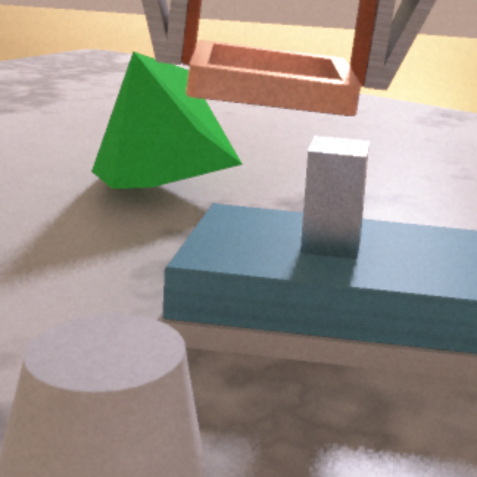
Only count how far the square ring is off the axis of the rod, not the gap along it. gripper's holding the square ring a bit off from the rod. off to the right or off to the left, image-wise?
to the left

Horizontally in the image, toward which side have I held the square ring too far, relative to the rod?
The left.

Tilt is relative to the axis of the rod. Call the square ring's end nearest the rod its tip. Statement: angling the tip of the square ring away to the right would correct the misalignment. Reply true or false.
true

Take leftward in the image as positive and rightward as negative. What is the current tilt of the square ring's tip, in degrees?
4°

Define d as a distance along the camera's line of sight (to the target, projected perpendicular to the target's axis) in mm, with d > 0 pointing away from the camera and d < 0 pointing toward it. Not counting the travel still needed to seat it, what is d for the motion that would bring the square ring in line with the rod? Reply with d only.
30.6
